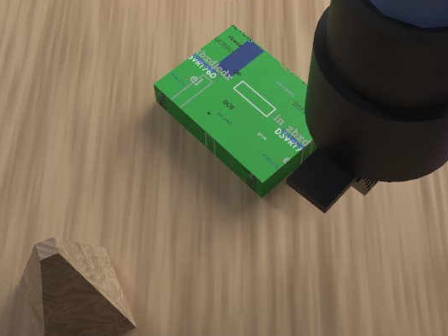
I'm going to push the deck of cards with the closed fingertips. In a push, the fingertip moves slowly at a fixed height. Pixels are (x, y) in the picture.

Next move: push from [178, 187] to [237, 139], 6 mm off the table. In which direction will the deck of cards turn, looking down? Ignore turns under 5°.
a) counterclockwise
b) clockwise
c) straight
a
